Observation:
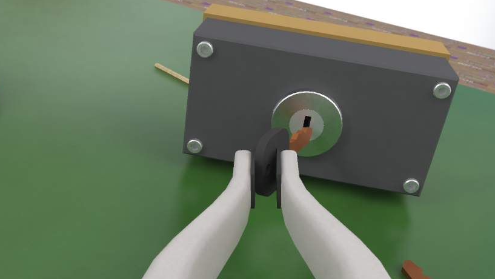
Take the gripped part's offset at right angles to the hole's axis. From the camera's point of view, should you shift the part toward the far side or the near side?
The near side
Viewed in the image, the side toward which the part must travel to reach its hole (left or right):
Left
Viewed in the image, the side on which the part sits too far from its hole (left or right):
Right
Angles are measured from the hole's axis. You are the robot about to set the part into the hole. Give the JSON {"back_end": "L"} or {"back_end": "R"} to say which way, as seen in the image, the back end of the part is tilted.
{"back_end": "L"}
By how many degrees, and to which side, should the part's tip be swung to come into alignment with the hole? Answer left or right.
21 degrees, left
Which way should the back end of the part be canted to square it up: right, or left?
It should be canted right.
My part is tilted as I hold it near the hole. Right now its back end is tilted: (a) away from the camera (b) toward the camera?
b
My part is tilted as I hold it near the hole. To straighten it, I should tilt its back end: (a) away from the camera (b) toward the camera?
a
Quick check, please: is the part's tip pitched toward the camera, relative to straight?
No
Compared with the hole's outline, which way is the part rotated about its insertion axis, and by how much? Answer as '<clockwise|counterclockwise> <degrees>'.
counterclockwise 9
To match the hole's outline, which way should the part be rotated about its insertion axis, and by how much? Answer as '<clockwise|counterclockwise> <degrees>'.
clockwise 9
